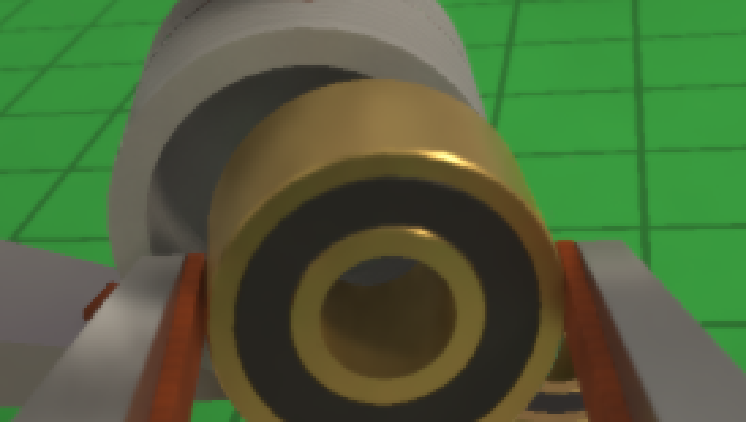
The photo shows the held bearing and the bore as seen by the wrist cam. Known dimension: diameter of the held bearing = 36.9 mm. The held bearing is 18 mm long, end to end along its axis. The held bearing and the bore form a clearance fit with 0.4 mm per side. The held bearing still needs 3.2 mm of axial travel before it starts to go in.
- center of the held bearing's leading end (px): x=370, y=230
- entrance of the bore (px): x=308, y=217
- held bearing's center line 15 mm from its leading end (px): x=384, y=300
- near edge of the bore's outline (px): x=299, y=65
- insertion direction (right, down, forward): [-0.03, -0.24, 0.97]
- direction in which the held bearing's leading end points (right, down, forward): [-0.08, -0.24, 0.97]
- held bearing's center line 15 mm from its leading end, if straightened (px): x=377, y=300
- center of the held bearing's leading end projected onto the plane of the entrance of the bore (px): x=368, y=216
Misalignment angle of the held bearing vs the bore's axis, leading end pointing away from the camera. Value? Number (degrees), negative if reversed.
0
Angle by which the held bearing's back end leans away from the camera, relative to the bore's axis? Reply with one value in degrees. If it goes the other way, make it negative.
0
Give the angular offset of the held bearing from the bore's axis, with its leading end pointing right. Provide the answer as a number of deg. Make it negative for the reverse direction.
-3
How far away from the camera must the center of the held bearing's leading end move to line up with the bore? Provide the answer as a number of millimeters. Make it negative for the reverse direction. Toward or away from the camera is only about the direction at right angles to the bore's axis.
-0.4
